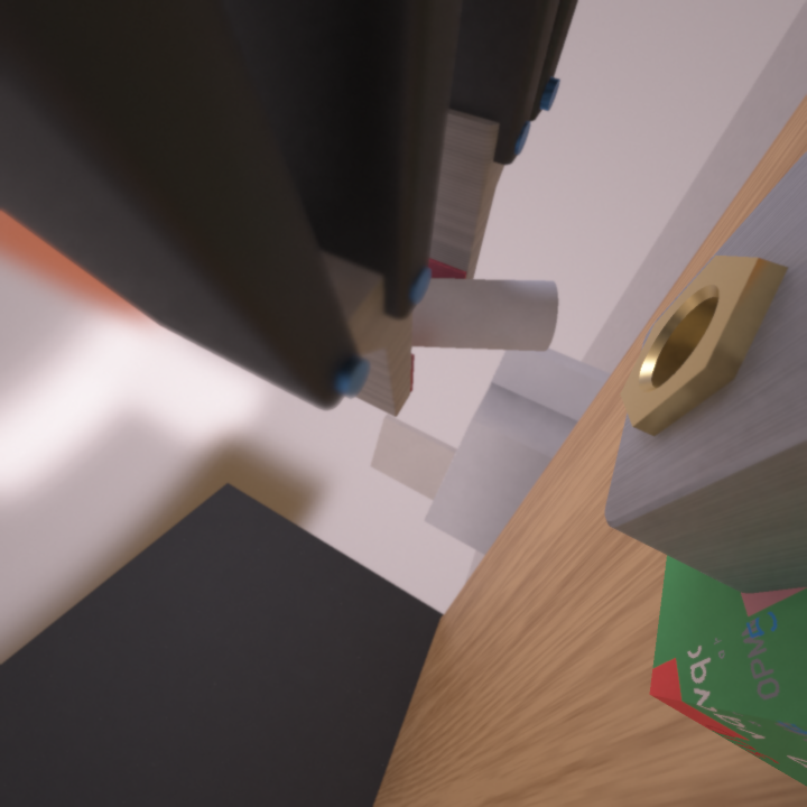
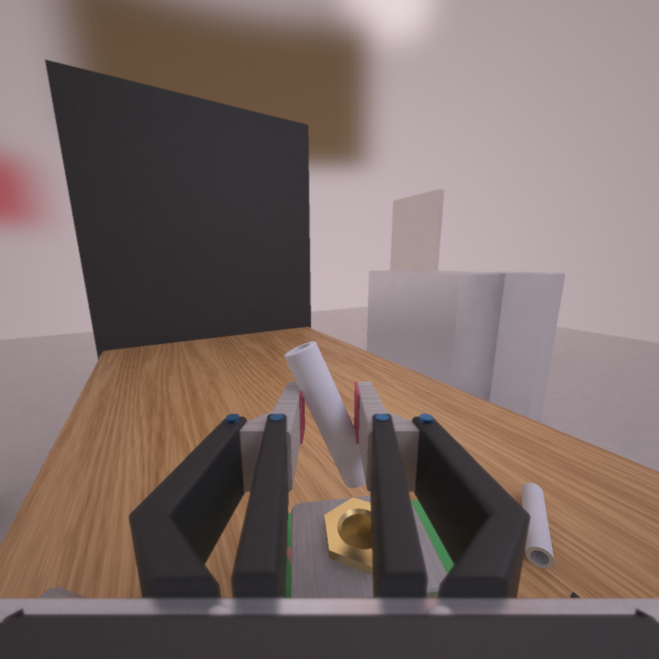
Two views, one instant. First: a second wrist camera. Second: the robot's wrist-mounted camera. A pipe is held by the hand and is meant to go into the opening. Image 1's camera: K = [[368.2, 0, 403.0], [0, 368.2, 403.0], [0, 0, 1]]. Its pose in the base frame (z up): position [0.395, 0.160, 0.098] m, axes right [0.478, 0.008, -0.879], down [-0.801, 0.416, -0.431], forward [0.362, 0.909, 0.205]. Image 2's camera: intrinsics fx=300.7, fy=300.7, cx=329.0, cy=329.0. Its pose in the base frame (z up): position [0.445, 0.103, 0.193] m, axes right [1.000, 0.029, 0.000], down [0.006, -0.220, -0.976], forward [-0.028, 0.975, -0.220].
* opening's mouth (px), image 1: (674, 340)
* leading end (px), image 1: (547, 316)
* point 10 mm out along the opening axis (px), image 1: (622, 321)
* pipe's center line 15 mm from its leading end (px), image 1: (478, 314)
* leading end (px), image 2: (358, 475)
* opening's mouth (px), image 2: (360, 527)
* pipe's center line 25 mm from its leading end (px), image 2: (337, 430)
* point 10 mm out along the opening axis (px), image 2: (361, 509)
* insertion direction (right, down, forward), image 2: [0.00, 0.98, 0.22]
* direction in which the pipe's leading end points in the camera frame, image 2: [0.40, 0.91, 0.14]
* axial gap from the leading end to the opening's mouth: 23 mm
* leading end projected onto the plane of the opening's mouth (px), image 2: (357, 517)
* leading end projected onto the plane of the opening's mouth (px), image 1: (655, 360)

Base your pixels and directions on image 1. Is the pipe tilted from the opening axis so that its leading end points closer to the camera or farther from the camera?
farther

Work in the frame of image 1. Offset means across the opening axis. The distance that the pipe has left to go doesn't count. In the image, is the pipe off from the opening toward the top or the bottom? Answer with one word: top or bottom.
bottom

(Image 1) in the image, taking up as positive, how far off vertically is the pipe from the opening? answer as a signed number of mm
-5 mm

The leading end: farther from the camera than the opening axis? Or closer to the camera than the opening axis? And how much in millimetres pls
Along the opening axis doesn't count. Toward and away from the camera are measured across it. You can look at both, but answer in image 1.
3 mm farther

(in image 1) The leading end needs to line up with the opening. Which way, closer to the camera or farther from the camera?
closer

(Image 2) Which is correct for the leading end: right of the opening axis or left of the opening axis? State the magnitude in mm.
2 mm left
